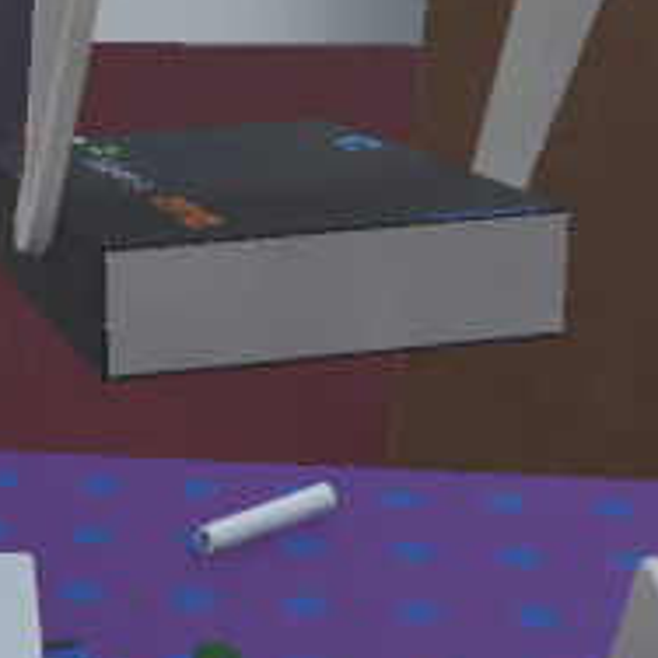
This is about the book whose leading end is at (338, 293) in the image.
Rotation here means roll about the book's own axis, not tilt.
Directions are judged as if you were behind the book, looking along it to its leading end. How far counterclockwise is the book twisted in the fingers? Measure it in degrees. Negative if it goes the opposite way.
-13.1
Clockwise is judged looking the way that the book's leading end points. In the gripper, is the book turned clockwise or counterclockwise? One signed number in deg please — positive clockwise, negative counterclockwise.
+13.1
